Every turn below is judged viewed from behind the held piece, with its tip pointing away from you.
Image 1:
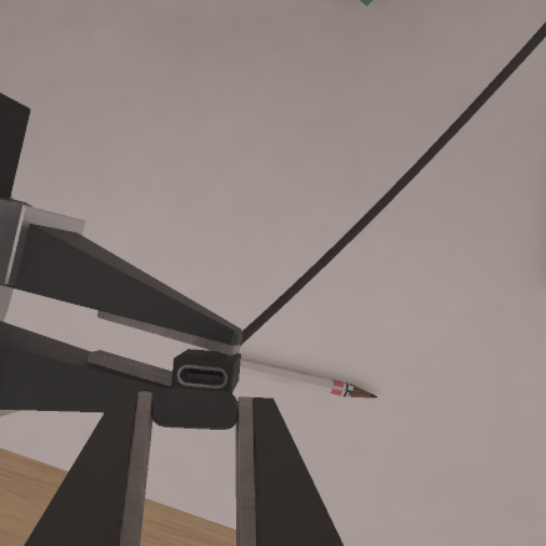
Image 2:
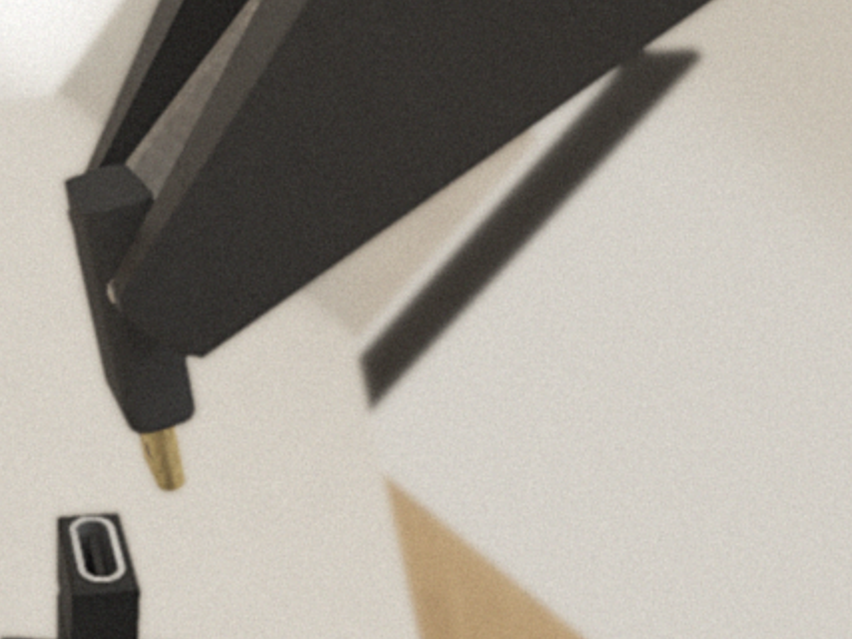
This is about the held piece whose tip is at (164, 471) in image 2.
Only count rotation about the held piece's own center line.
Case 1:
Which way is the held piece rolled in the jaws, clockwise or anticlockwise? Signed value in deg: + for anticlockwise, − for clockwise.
0.0
